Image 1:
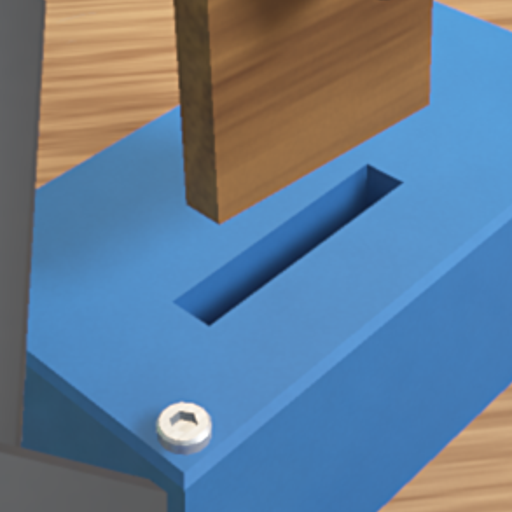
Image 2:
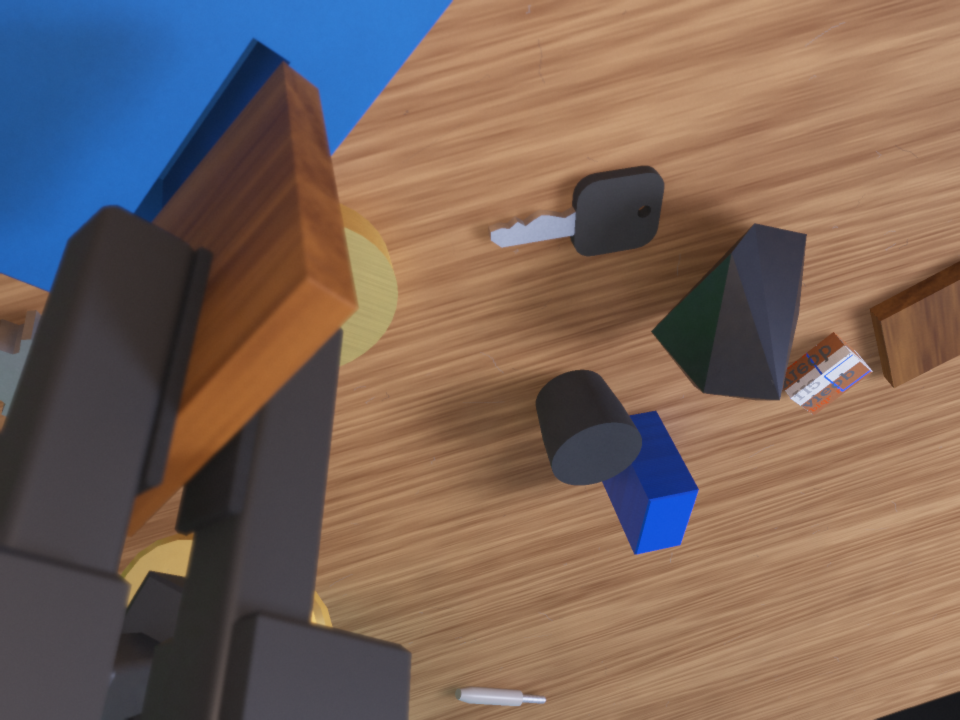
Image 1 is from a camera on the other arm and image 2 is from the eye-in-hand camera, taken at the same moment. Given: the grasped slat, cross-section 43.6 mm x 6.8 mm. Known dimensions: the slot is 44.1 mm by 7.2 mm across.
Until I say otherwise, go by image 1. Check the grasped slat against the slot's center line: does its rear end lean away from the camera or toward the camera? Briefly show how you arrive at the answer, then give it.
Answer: If it were straight, the grasped slat would be seen about 54° from end-on
It's seen about 57° from end-on
Its rear end leans 57 - 54 = 3° away from the camera, so its leading end points toward the camera
So: away

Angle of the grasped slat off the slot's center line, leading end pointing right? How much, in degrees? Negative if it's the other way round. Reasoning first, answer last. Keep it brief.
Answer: Leading end at (314, 153)
20 mm back along its center line: (312, 31)
If it were straight, that would be at (317, 35)
The difference has a component of 4.5 px left
At about 7.27 px/mm, that's 4.5 / 7.27 = 0.6 mm
Its rear end leans asin(0.6 / 20) = 2° that way, so its leading end points right
So: 2

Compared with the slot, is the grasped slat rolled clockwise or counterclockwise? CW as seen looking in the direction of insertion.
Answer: clockwise

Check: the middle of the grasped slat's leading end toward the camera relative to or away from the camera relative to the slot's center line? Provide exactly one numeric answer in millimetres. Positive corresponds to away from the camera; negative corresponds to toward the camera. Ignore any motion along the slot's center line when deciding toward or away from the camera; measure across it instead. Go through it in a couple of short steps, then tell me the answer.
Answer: Image 1: leading end at (314, 153), slot at (294, 238)
Image 2: leading end at (218, 174), slot at (203, 148)
Let g be the gap along the axis, d the offset away from image 1's camera, and s the offset to the right in image 1
s ≈ 2.6 mm
In image 1 it looks 12.3 mm out along the axis: 0.77 g + 0.64 d - 0.01 s = 12.3
In image 2 it looks 3.9 mm out along the axis: 0.49 g - 0.86 d - 0.13 s = 3.9
Solving: g = 13.6 mm, d = 2.8 mm
So: 2.8

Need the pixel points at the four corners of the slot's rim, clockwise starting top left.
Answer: (172, 301), (367, 163), (404, 182), (209, 326)

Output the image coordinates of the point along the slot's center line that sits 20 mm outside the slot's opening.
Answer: (296, 128)

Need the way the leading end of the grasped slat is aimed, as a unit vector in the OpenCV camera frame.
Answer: [0.06, 0.90, 0.43]

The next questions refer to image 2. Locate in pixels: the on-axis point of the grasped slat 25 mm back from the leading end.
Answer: (215, 258)

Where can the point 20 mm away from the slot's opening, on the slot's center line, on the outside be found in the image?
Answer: (205, 211)

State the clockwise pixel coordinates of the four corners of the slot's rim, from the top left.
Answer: (253, 37), (290, 62), (160, 244), (123, 227)

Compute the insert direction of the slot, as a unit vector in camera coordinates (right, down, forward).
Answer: [-0.24, -0.68, 0.69]

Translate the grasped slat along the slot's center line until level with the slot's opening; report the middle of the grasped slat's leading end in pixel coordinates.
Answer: (216, 133)

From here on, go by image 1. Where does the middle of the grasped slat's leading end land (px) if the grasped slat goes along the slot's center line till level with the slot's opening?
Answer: (312, 227)

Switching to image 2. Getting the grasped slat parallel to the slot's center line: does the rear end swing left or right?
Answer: right

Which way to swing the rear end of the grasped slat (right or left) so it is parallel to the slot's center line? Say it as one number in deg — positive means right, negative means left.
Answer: 2
